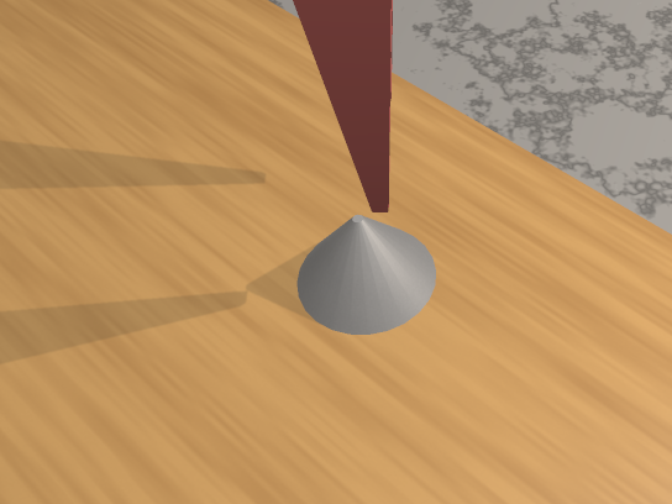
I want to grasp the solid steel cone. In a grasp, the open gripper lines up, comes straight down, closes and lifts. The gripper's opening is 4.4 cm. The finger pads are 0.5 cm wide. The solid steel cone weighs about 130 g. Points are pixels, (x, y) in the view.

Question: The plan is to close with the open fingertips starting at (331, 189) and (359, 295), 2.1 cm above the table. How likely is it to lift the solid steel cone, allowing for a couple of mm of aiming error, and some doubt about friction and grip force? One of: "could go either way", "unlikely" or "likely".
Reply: unlikely
